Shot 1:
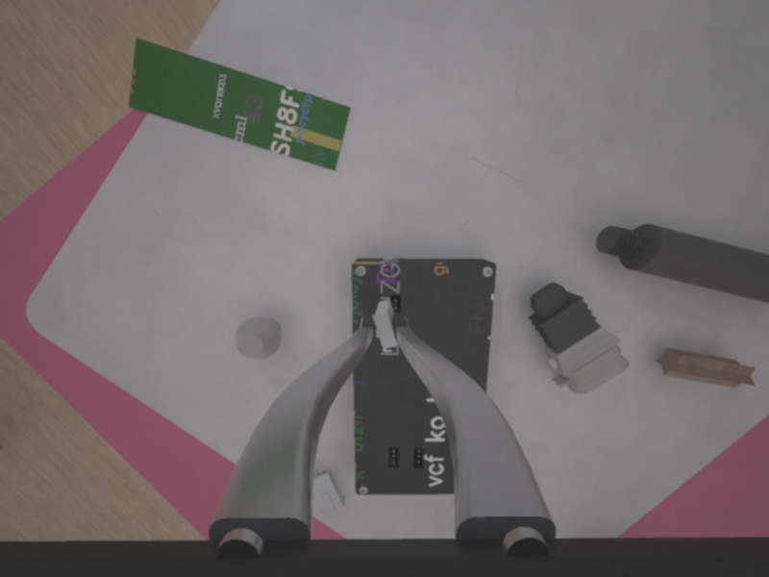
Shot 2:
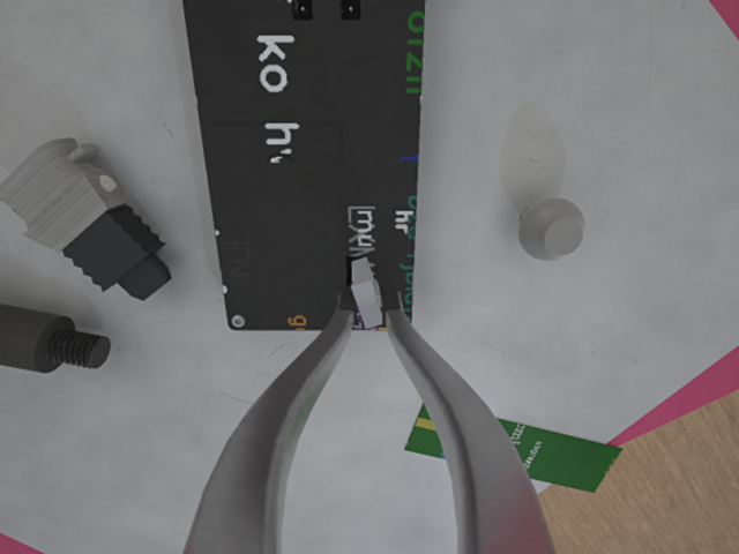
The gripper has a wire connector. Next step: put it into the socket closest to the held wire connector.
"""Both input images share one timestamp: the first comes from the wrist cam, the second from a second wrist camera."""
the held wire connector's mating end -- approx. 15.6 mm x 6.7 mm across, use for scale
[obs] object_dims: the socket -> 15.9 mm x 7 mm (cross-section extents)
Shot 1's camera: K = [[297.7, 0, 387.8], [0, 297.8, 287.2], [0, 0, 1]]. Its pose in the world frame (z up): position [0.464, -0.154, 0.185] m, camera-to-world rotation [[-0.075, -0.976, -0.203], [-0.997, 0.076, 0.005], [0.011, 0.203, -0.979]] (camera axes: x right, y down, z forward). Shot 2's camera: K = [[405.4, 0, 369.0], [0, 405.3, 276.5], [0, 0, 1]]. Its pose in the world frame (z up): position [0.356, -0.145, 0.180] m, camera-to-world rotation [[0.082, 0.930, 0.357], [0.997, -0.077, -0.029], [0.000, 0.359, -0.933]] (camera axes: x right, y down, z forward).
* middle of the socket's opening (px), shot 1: x=395, y=308
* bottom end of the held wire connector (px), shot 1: x=388, y=313
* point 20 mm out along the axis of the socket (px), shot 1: x=397, y=318
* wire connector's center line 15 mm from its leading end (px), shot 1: x=386, y=321
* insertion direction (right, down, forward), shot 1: [-0.01, -0.20, 0.98]
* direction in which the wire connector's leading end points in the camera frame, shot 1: [0.05, -0.21, 0.98]
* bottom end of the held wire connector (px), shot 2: x=364, y=276
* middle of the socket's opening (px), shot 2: x=354, y=273
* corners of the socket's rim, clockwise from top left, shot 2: x=345, y=256, x=362, y=256, x=362, y=290, x=346, y=290
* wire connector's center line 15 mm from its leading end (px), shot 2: x=366, y=289
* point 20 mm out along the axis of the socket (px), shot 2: x=352, y=291
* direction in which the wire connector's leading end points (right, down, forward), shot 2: [-0.06, -0.35, 0.93]
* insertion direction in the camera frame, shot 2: [0.00, -0.36, 0.93]
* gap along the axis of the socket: 5.8 mm
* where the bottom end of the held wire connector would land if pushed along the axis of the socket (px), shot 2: x=364, y=271
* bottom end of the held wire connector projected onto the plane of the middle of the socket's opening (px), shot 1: x=387, y=310
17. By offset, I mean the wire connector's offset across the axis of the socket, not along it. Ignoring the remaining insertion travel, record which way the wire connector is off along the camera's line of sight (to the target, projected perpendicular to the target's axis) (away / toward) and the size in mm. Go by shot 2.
Toward, 1.4 mm
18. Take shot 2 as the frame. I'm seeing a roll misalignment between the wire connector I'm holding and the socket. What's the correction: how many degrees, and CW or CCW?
17° CW
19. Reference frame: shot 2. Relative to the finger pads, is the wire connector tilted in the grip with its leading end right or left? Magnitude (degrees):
3 degrees left
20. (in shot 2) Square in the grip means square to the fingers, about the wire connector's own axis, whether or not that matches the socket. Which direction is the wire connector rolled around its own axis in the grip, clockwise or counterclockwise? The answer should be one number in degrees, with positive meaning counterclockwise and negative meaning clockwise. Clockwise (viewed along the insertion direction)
+17
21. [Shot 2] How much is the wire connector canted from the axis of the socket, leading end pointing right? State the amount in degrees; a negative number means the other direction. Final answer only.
-3
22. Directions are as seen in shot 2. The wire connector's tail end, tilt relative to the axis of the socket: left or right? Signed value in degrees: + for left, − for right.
-3
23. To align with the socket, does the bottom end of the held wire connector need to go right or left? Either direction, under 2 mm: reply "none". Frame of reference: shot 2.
left
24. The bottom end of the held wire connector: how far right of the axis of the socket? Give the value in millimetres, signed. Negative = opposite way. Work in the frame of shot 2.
+4.5
